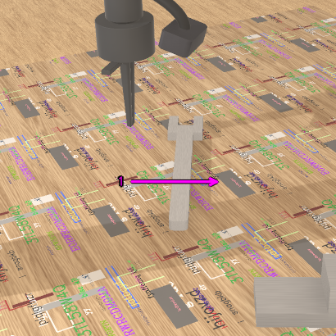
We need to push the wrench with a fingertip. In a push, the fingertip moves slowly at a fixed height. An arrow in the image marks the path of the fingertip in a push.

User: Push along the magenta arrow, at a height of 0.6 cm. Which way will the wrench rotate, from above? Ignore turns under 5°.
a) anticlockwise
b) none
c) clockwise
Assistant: a
